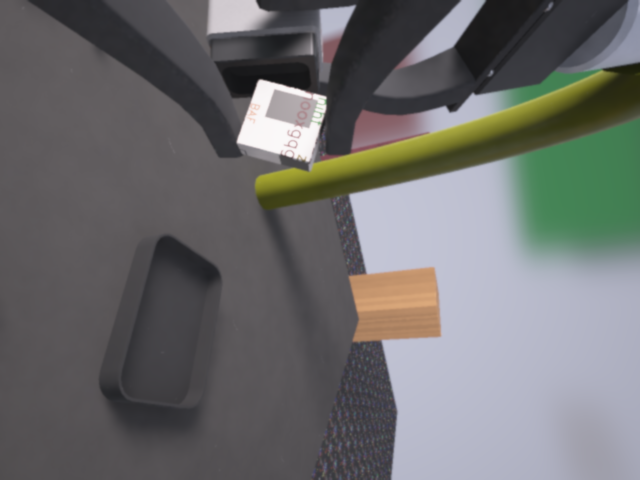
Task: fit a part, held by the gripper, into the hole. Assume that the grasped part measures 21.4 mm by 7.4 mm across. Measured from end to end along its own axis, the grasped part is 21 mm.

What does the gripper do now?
Tilt the part's back end 17.1° to the right and 5.3° nearer to the camera, pivoting on its leading end. Twist it 3.8° anticlockwise, as seen from its back end. Shift the part 8 mm to the left and 8 mm further from the camera. Then push it straight in.
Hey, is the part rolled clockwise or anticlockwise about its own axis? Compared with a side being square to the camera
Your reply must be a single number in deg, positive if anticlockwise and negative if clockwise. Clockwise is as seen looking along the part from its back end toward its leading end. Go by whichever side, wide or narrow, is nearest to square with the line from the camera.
14.3
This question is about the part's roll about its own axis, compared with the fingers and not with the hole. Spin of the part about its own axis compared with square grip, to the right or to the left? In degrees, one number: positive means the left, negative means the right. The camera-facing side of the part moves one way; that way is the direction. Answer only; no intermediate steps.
0.5
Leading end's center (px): (295, 95)
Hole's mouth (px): (267, 79)
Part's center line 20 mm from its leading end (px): (274, 156)
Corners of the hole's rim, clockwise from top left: (218, 67), (308, 61), (312, 89), (231, 95)
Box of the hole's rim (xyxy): [218, 61, 312, 95]
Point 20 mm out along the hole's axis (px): (267, 135)
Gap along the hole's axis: 11 mm
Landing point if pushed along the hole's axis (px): (294, 63)
